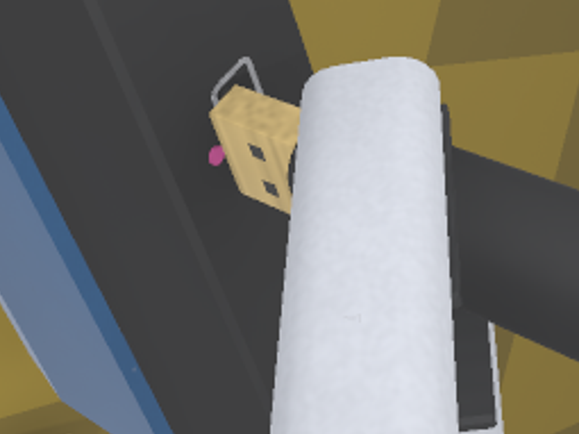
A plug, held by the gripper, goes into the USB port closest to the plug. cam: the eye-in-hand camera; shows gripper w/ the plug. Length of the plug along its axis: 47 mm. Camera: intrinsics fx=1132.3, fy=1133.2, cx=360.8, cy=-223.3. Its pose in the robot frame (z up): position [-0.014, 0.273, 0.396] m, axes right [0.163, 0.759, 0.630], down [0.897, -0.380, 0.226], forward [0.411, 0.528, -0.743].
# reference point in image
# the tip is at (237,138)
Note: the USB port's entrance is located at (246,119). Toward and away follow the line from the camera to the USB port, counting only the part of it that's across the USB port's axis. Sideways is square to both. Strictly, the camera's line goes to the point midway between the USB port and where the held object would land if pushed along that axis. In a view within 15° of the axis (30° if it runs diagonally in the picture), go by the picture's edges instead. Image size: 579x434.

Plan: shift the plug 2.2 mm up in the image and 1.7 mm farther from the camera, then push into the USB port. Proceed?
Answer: Yes. It's already straight, so go ahead.
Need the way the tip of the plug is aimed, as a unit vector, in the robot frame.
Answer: [0.02, -0.25, -0.97]
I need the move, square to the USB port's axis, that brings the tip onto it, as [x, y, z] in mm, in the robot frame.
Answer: [0.0, 2.7, -0.7]
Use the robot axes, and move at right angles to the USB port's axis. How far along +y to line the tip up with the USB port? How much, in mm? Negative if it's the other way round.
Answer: 2.7
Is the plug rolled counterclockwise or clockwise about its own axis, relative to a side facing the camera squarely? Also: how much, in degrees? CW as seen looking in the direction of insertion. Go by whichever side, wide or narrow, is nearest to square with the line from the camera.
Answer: Clockwise, 32.1°
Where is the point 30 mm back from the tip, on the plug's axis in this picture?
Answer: (479,235)
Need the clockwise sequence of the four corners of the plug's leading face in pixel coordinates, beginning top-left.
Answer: (234,82), (265,163), (239,193), (207,112)
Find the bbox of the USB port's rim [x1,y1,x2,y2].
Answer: [215, 61, 275, 176]
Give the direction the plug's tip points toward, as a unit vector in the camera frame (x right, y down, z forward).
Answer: [-0.80, -0.10, 0.59]
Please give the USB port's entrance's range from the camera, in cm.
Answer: 12.9 cm
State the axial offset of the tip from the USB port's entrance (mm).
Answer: 1.0 mm
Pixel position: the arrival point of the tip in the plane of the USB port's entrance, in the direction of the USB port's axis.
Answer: (230,136)
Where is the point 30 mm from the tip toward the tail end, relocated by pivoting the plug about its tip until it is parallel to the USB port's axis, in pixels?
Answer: (479,235)
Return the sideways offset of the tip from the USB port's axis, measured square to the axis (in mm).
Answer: 2.7 mm
